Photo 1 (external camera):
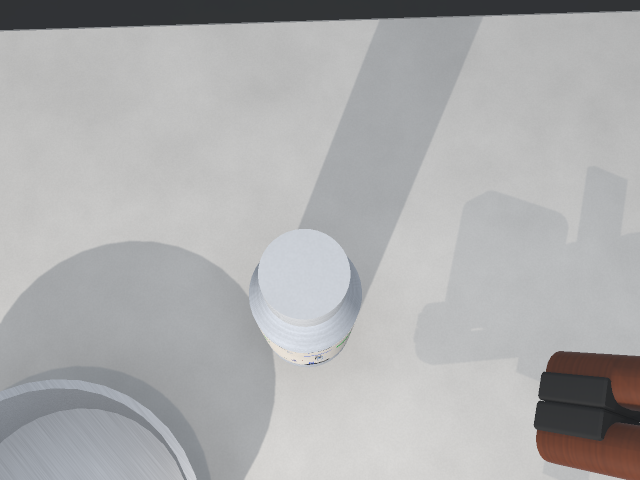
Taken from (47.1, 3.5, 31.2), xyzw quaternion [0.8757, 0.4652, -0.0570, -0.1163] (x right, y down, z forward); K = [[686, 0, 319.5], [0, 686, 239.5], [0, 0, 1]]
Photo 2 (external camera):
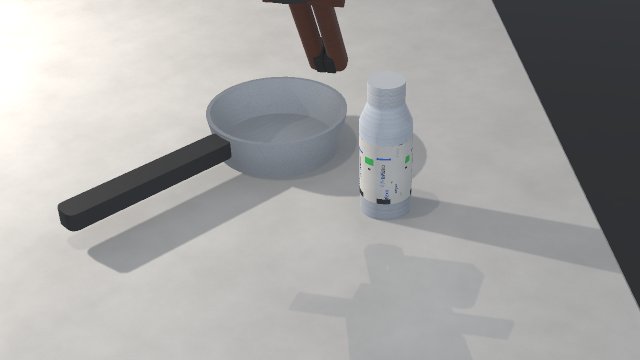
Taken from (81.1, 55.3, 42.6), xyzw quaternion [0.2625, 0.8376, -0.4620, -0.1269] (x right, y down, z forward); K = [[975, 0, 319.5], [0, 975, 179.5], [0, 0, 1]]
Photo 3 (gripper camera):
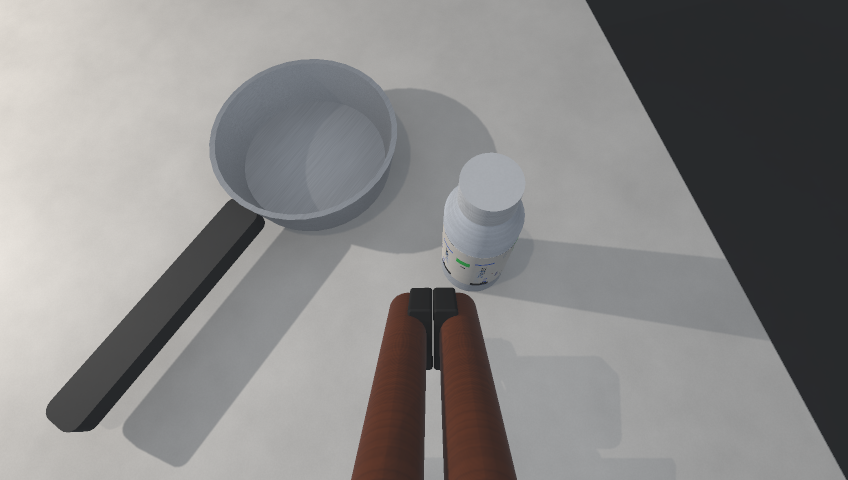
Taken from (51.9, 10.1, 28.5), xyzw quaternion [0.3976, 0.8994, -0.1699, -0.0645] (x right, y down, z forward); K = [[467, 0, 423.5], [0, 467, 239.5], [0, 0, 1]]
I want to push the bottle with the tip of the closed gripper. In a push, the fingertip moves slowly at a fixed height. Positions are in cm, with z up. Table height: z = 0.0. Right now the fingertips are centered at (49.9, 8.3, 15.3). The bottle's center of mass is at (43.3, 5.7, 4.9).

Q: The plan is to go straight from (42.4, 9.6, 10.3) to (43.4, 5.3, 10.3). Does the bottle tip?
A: Yes.
